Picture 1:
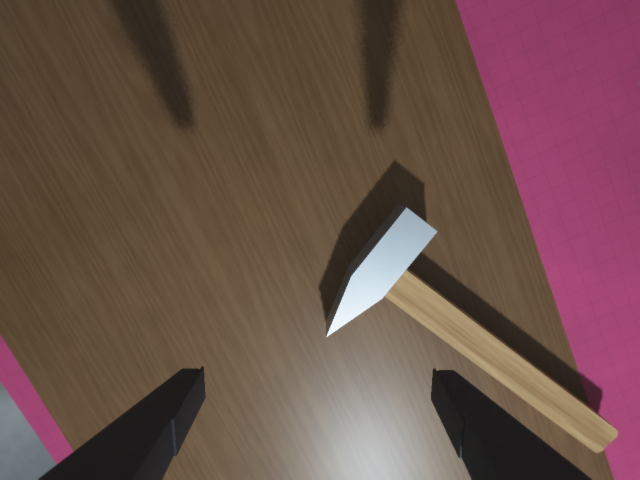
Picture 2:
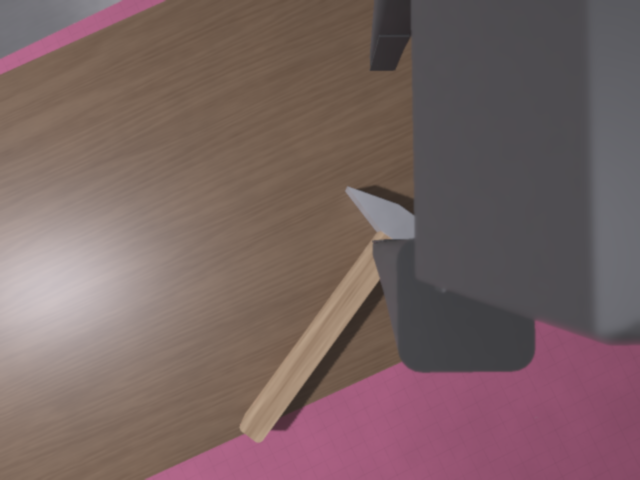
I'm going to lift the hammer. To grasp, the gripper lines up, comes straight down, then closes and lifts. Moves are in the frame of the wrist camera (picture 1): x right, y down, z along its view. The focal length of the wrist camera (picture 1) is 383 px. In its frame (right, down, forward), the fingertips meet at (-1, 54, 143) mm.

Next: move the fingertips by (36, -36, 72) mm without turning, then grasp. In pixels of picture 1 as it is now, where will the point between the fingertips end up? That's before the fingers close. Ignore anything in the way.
(381, 270)

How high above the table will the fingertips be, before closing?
11 mm

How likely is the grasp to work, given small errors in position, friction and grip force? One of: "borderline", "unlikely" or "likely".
likely
